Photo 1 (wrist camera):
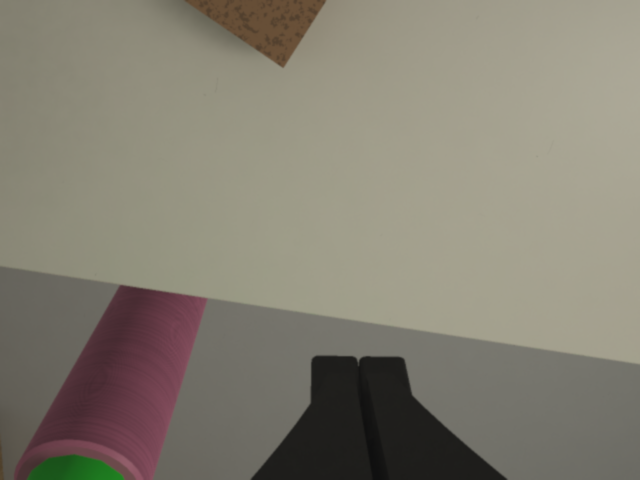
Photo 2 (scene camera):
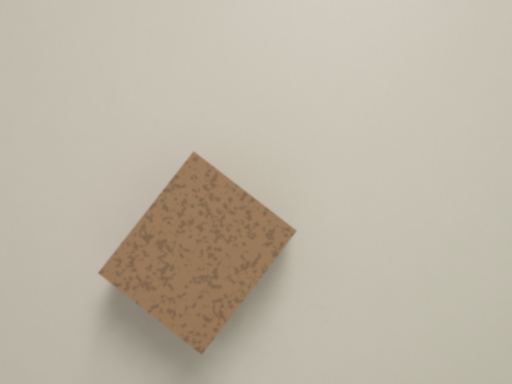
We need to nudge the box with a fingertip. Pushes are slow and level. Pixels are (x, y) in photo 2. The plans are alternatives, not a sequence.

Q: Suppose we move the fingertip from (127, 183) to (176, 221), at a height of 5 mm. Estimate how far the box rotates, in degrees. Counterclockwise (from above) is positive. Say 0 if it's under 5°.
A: 0

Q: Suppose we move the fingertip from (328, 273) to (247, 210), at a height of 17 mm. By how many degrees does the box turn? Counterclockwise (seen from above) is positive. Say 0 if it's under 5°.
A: 34

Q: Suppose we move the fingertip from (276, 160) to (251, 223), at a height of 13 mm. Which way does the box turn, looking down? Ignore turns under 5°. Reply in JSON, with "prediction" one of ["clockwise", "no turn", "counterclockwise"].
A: {"prediction": "clockwise"}

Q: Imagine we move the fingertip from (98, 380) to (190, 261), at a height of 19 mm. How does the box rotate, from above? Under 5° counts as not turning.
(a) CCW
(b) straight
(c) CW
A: b

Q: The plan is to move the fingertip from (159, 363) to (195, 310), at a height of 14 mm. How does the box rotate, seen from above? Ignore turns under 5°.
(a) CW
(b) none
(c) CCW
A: c

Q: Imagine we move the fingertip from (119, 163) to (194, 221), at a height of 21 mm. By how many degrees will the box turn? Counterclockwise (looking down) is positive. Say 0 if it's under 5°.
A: -12
